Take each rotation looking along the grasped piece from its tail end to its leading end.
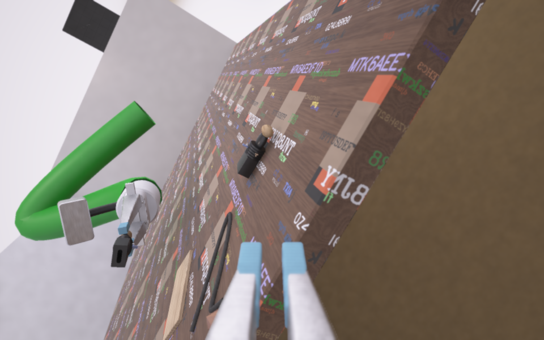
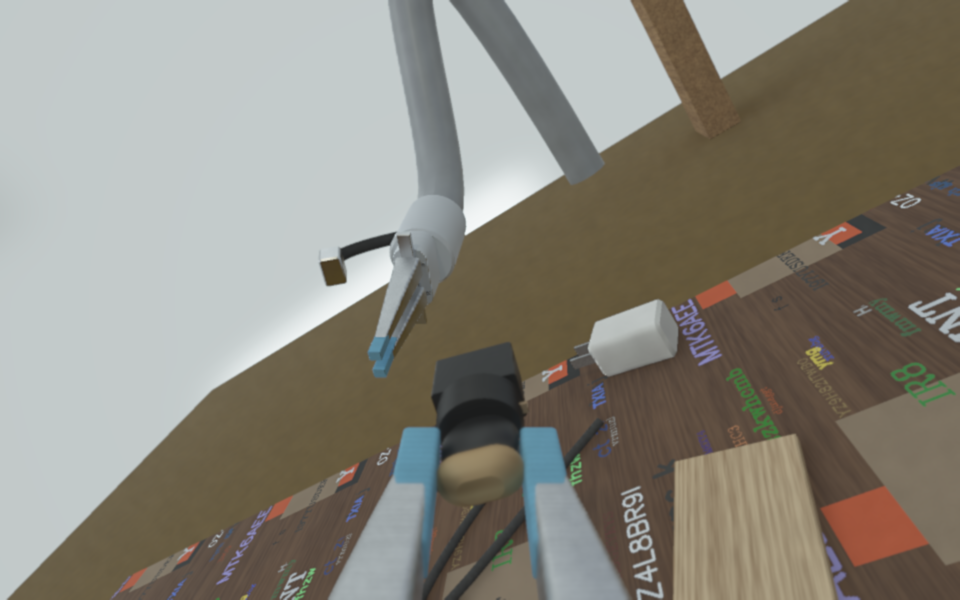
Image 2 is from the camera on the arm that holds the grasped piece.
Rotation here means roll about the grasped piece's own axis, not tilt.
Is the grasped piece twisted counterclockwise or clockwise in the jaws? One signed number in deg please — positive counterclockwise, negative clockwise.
16
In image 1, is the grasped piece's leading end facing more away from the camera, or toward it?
toward
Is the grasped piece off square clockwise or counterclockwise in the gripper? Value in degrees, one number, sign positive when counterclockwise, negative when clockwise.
16
